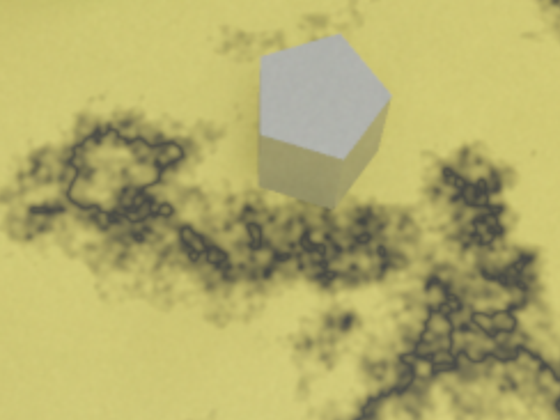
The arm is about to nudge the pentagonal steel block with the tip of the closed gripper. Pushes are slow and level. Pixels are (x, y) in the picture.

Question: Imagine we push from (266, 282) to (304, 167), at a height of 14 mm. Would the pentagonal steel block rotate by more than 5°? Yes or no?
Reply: No
